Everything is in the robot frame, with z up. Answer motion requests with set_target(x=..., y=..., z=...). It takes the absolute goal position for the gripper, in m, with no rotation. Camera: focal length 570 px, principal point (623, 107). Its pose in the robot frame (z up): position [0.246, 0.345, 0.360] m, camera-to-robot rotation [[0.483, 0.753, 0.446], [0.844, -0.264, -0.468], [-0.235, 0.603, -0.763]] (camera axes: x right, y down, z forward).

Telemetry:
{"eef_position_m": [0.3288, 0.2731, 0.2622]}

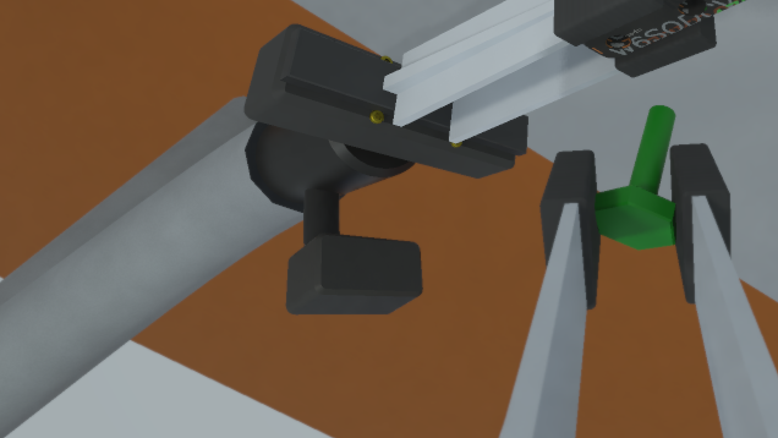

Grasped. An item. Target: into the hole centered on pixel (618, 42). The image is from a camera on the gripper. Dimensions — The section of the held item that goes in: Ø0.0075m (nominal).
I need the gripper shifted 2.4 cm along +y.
set_target(x=0.3288, y=0.2971, z=0.2622)
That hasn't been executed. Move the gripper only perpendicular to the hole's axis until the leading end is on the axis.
set_target(x=0.3209, y=0.2659, z=0.2670)
